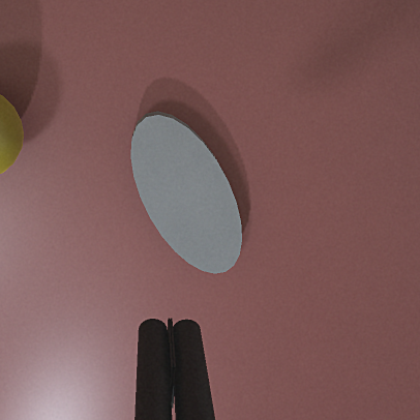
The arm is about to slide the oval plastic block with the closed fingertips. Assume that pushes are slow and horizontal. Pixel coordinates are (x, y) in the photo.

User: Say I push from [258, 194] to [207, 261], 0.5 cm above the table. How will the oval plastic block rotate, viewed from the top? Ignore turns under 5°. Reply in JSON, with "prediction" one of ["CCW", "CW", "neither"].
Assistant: {"prediction": "CW"}
